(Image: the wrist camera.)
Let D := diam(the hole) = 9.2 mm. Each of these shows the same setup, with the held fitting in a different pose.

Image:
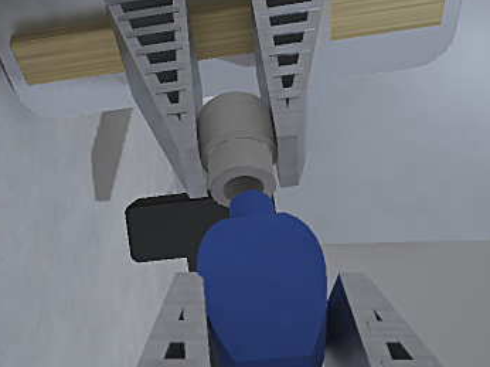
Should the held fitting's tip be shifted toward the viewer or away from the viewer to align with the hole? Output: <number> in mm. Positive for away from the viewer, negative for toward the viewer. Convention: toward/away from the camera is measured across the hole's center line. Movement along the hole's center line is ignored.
+5.9

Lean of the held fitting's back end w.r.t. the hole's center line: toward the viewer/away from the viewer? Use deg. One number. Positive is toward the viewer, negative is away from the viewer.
0

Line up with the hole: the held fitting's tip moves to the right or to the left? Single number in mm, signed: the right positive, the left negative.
-1.1
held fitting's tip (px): (250, 203)
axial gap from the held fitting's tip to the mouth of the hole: 8.8 mm

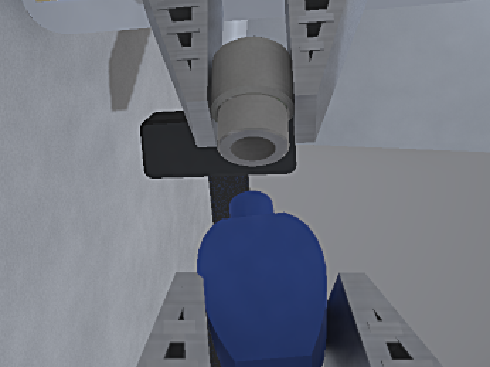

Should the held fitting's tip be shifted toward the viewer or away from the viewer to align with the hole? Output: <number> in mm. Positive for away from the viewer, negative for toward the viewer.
-5.1

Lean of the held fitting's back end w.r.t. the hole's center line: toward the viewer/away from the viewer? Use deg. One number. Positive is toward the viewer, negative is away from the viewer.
+11

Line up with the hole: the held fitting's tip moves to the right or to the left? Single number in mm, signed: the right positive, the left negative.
+0.7
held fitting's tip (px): (250, 203)
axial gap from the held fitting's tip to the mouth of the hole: 10.0 mm

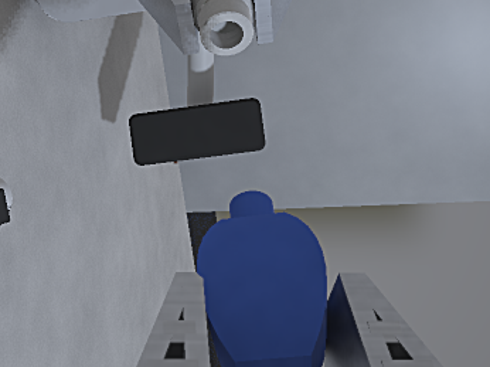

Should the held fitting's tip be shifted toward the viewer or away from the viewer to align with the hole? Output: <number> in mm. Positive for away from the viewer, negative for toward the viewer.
0.0

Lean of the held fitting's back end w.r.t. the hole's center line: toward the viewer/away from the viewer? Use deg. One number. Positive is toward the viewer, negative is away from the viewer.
0

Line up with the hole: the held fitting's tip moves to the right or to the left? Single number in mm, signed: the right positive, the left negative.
0.0
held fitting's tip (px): (250, 203)
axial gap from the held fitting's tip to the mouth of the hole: 58.8 mm

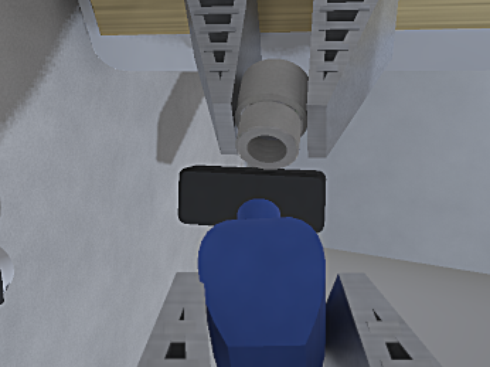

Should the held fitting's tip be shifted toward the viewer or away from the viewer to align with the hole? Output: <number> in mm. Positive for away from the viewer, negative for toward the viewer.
+2.1

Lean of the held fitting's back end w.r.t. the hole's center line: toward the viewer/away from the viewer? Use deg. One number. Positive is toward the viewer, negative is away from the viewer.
+9

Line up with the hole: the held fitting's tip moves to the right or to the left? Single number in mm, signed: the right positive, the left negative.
-0.1
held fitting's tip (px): (258, 213)
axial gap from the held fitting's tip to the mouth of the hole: 20.4 mm

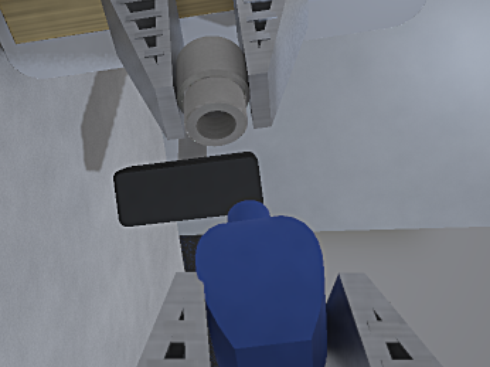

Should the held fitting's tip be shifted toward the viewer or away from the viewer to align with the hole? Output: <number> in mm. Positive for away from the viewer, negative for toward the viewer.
-4.4

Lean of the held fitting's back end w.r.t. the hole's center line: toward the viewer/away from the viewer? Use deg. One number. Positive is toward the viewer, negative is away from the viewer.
+9

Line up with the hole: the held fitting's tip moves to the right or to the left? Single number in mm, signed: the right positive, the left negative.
-4.6
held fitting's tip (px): (248, 215)
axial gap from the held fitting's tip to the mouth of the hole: 23.2 mm
